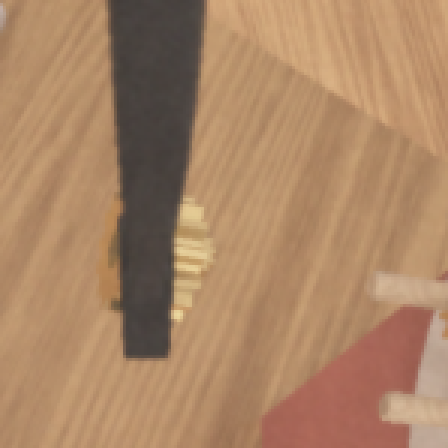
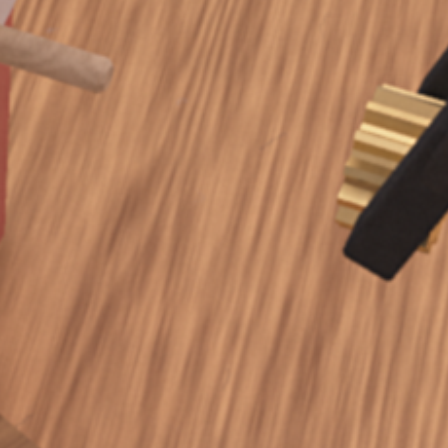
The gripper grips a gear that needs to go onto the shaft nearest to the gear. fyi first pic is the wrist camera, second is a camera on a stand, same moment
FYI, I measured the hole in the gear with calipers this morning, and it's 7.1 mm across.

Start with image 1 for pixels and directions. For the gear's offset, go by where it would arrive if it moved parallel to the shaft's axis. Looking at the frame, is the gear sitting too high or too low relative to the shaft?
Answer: Too low

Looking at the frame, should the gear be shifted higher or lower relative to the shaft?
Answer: Higher
